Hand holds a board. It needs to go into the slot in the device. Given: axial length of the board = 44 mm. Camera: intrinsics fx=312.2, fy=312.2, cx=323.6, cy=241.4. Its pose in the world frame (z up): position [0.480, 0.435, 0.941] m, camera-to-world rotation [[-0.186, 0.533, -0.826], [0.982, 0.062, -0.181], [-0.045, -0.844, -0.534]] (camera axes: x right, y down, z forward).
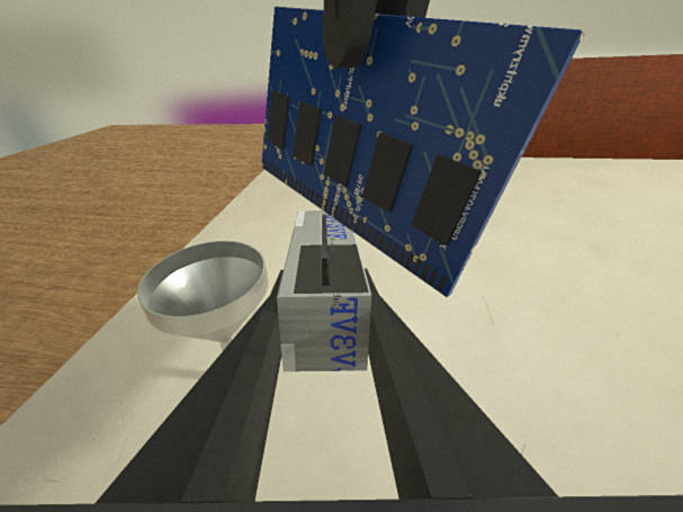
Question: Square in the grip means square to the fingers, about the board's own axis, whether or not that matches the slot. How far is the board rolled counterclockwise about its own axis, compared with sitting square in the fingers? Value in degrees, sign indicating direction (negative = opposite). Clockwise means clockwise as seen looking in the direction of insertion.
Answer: 19

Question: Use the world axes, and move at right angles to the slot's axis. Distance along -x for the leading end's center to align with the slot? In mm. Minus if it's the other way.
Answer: 39.0

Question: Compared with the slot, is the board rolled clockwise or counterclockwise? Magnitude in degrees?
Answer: counterclockwise, 40 deg

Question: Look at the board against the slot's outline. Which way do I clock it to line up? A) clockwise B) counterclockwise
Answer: A

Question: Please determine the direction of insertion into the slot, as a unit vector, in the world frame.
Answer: [0.17, 0.00, -0.99]

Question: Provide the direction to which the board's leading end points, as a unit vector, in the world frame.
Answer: [0.06, -0.22, -0.97]

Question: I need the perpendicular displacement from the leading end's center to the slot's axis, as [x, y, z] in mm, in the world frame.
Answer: [-39.0, -9.9, -6.7]

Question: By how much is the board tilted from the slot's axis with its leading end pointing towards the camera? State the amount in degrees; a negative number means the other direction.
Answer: -8

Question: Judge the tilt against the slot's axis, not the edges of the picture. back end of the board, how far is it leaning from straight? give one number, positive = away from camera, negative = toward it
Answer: -8°

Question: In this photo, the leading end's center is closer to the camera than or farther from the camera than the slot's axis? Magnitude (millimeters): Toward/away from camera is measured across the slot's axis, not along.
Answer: closer, 40.8 mm

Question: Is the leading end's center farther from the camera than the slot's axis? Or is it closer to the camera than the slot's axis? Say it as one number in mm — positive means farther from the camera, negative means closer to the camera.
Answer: -40.8

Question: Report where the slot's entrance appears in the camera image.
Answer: (324,240)

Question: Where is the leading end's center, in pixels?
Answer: (331,215)

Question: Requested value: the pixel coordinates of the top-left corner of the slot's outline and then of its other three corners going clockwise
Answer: (321,214), (326,214), (329,283), (321,284)

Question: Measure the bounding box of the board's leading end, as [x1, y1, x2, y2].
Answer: [263, 169, 444, 293]

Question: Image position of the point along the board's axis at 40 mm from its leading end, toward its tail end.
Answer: (370,39)

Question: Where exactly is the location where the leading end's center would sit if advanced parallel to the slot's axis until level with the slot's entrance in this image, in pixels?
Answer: (331,292)

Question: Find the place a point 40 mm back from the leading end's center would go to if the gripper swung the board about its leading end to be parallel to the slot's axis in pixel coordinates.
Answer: (331,39)
